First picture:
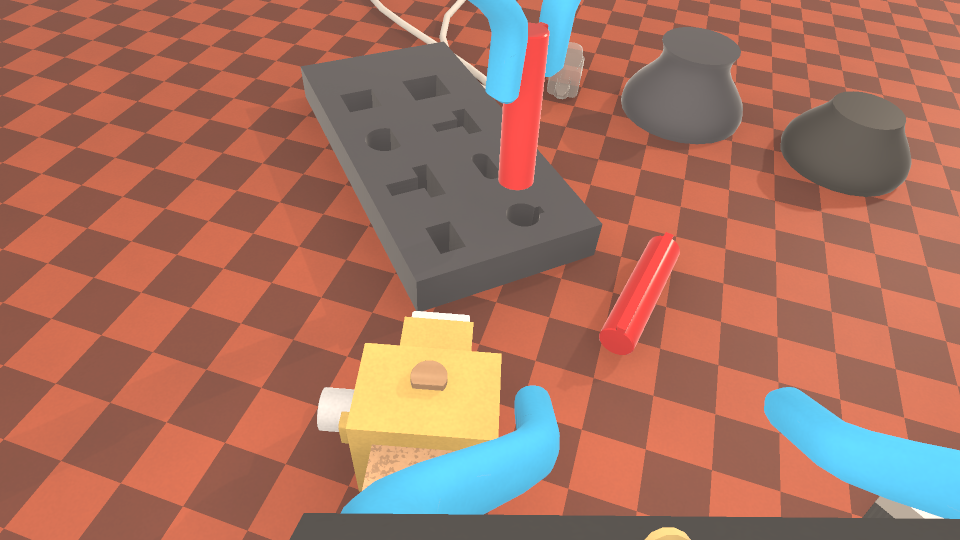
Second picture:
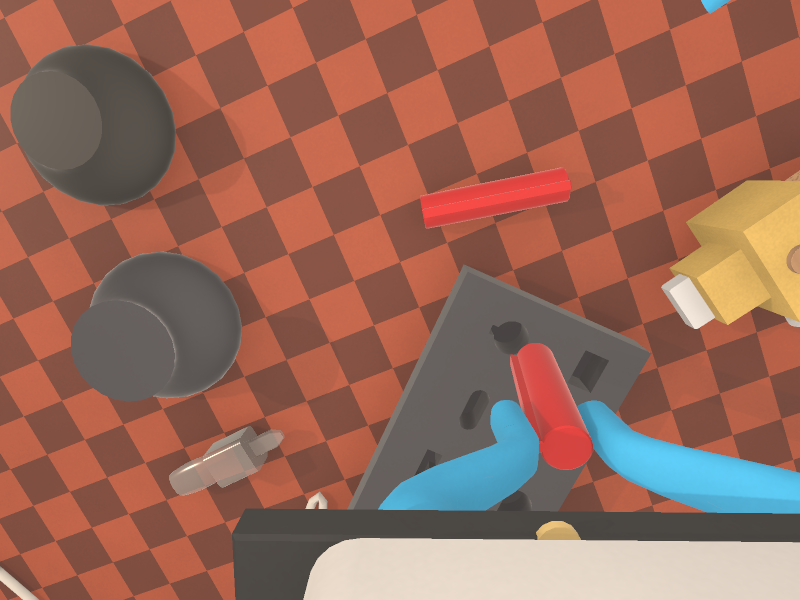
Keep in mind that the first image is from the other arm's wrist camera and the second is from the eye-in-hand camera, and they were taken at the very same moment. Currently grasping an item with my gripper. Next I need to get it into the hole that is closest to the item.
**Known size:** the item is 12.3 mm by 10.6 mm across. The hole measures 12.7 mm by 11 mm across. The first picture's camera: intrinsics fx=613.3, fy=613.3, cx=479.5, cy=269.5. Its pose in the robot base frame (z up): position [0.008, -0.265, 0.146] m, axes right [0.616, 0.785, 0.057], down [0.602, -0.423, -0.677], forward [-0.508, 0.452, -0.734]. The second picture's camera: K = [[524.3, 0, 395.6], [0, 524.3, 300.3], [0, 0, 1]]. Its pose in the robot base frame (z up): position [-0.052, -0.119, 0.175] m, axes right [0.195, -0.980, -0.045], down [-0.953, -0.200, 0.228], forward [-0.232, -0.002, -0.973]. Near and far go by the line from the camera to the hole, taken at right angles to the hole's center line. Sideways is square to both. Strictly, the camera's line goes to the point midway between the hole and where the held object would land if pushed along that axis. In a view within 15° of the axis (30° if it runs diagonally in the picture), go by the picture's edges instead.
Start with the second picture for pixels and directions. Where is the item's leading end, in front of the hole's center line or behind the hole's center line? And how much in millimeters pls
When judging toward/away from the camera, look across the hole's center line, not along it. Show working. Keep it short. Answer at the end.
The second picture: tip at [534, 359], hole at [511, 338]
The first picture: tip at [515, 180], hole at [522, 214]
Let g be the gap along the axis, d the offset away from the second picture's camera, and s the offset to the right in the second picture
s ≈ 2.7 mm
In the second picture it looks 8.5 mm out along the axis: 0.34 g + 0.94 d - 0.02 s = 8.5
In the first picture it looks 9.7 mm out along the axis: 0.75 g - 0.66 s = 9.7
Solving: g = 15.3 mm, d = 3.6 mm
=> behind, 3.6 mm
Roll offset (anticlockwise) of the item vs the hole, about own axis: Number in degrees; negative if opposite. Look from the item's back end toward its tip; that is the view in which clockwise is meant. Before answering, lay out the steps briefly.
Across its tip, its midline runs from [512, 358] to [556, 360]
Matched to the hole, that would run from [515, 350] to [553, 367]
So it's rolled about 24° anticlockwise
=> 24
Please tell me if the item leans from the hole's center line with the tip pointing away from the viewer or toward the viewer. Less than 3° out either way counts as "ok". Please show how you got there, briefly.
Tip at [534, 359]
30 mm back along its center line: [553, 411]
If it were straight, that would be at [561, 402]
The difference has a component of 4.5 px away from the viewer
At about 3.97 px/mm, that's 4.5 / 3.97 = 1.1 mm
Its back end leans asin(1.1 / 30) = 2° that way, so its tip points toward the viewer
=> ok
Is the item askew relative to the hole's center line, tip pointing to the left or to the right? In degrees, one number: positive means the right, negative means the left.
5
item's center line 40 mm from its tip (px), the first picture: [526, 50]
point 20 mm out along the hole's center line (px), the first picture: [530, 164]
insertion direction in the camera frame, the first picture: [-0.06, 0.68, 0.73]
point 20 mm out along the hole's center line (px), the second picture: [523, 359]
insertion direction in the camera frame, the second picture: [0.04, -0.23, 0.97]
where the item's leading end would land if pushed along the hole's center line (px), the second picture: [524, 343]
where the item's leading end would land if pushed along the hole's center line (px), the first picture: [510, 218]
